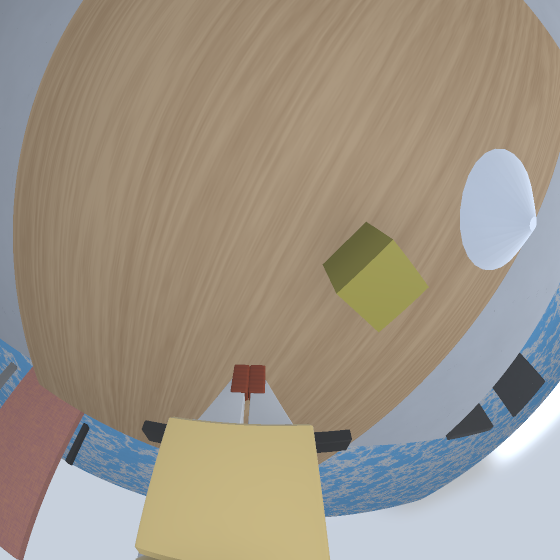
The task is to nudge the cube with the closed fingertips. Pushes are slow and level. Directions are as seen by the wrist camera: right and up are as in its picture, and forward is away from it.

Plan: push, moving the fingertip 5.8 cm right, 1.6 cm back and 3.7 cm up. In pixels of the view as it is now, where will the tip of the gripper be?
(368, 304)

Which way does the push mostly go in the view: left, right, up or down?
right

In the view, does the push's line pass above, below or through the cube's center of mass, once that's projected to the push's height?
Below it

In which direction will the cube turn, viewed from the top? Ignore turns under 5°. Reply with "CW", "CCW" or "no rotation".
CCW
